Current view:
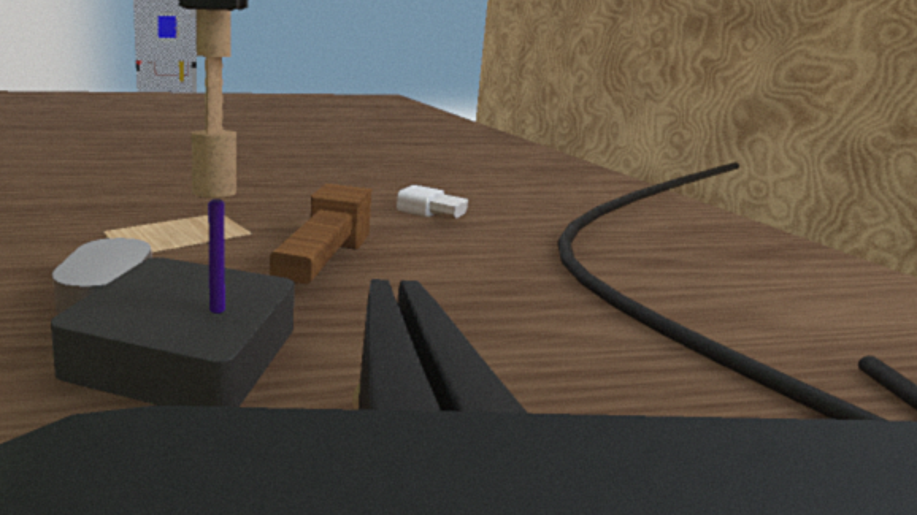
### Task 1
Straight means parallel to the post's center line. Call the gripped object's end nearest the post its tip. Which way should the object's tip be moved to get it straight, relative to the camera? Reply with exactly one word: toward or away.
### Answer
away
